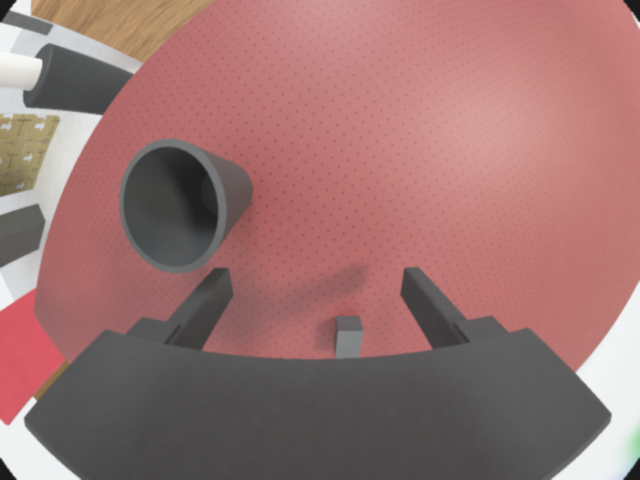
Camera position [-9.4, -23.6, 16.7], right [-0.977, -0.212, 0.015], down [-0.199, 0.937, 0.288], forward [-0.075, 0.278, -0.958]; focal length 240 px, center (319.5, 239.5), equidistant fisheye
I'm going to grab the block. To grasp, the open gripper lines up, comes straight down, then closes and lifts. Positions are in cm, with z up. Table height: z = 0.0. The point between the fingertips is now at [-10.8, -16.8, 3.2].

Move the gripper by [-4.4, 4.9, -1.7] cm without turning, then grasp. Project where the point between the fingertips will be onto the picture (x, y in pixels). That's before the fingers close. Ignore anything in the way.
[358, 334]

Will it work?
Yes.

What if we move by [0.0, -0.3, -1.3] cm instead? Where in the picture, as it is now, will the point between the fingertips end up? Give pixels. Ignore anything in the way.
[317, 270]
